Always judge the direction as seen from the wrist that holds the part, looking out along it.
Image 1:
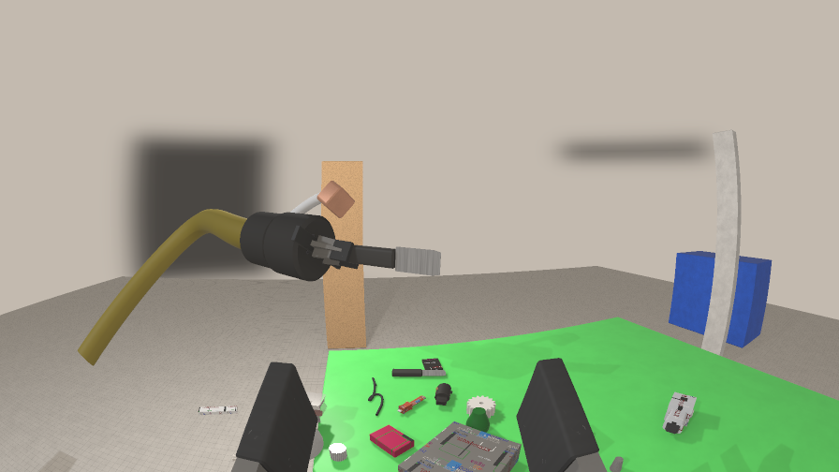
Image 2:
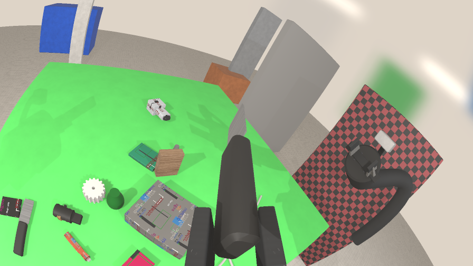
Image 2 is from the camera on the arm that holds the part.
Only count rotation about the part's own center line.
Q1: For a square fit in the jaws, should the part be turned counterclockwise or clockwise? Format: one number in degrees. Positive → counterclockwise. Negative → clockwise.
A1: 27
